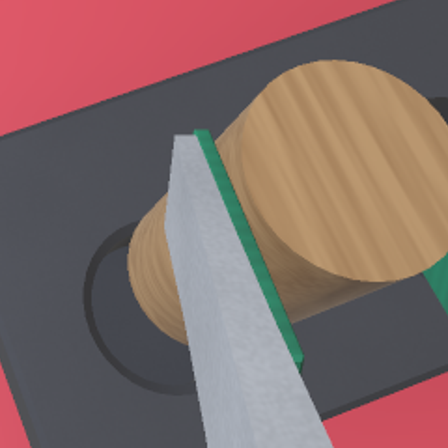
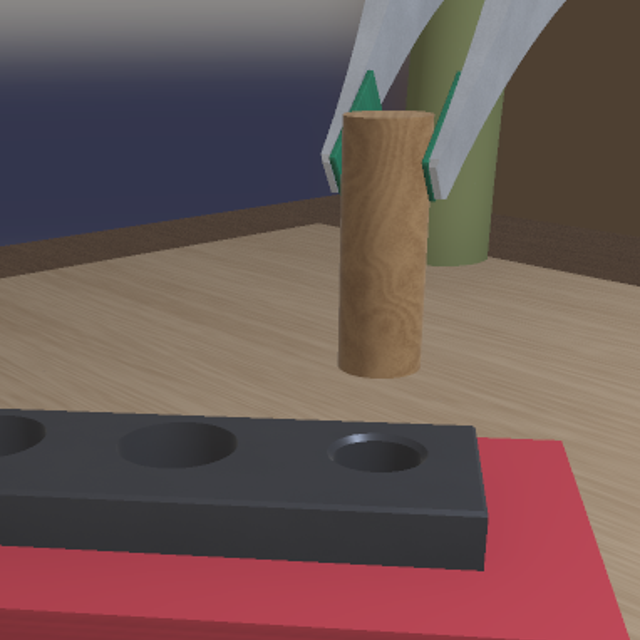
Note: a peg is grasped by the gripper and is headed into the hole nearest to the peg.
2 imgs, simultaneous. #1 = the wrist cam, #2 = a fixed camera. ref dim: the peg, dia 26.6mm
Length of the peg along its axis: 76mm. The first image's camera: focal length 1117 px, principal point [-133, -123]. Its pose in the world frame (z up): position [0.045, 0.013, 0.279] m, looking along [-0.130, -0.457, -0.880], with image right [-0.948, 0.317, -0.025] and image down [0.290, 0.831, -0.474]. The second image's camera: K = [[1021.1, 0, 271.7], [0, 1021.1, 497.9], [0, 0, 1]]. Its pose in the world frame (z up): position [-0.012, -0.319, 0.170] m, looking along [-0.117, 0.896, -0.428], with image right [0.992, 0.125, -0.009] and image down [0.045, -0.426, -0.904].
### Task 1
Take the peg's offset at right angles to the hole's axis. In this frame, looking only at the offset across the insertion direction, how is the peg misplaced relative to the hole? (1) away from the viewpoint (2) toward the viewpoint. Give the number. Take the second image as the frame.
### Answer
2

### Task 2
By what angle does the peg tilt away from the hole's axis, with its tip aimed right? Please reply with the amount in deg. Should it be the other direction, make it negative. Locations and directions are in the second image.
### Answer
0
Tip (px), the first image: [202, 270]
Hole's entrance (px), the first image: [167, 303]
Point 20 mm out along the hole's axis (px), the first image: [189, 289]
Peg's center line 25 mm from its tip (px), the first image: [239, 244]
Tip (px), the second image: [378, 365]
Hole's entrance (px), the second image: [377, 452]
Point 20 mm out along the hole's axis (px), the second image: [379, 395]
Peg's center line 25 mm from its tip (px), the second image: [381, 288]
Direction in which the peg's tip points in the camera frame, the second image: [0.01, 0.90, 0.43]
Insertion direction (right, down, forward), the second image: [0.01, 0.90, 0.43]
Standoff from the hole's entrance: 30.9 mm
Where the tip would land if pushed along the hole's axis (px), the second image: [375, 453]
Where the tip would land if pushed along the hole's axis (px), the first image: [166, 295]

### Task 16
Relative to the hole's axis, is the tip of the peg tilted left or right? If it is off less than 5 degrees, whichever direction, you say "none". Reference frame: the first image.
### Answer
none
